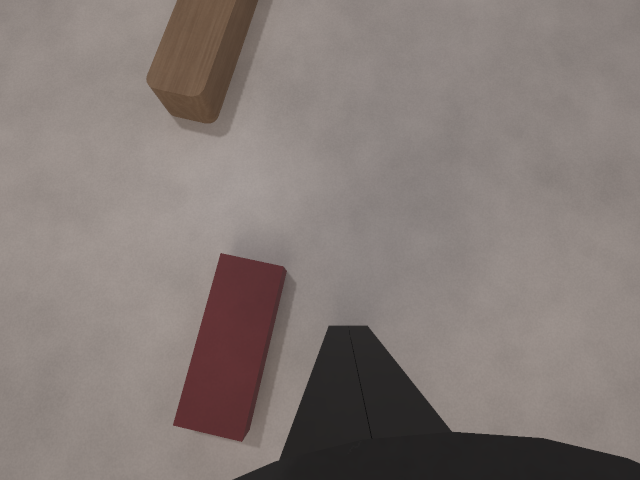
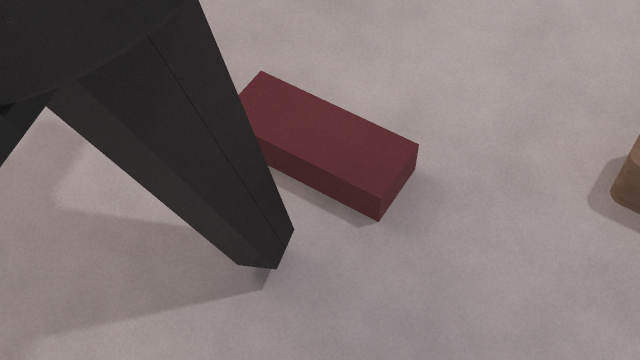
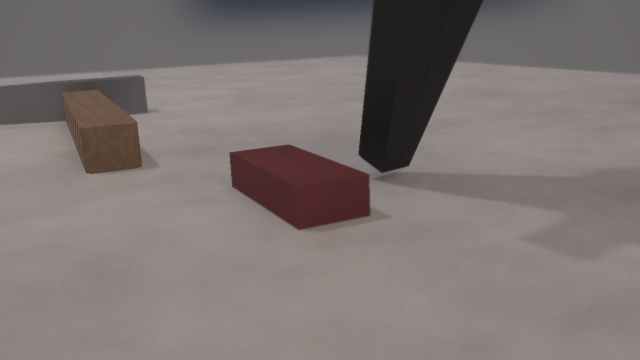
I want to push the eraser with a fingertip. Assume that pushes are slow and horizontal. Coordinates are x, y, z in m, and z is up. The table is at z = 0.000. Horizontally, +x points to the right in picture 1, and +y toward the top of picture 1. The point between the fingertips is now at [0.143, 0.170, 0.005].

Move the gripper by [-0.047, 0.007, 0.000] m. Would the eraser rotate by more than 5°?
Yes
